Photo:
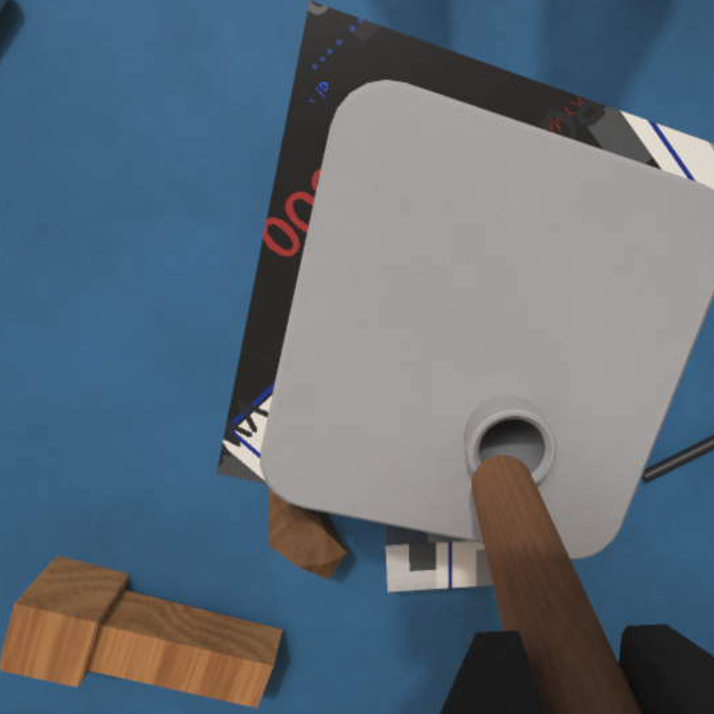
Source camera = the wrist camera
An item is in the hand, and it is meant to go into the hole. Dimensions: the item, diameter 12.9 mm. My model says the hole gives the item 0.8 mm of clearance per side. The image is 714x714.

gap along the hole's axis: 3 mm
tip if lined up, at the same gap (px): [515, 458]
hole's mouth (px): [512, 452]
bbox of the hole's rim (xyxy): [479, 420, 546, 483]
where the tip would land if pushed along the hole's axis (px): [499, 477]
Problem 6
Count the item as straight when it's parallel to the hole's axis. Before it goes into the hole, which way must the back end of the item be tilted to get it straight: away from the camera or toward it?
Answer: The back end must be tilted 3° away from the camera.
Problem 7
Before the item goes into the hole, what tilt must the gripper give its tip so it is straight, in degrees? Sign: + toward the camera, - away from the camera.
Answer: +3°
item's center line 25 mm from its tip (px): [521, 542]
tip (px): [501, 483]
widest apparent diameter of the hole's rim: 68 px
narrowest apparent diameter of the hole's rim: 61 px
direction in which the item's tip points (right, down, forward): [-0.11, -0.26, 0.96]
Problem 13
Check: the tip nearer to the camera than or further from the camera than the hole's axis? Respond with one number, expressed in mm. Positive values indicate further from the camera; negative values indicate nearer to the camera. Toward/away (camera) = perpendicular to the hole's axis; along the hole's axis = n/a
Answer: +4
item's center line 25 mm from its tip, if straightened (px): [522, 549]
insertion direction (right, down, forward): [-0.12, -0.32, 0.94]
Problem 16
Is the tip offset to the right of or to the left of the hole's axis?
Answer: left
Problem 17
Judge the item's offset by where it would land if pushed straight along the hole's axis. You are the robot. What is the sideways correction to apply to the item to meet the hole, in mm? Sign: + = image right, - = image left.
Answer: +4 mm
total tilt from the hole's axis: 3°
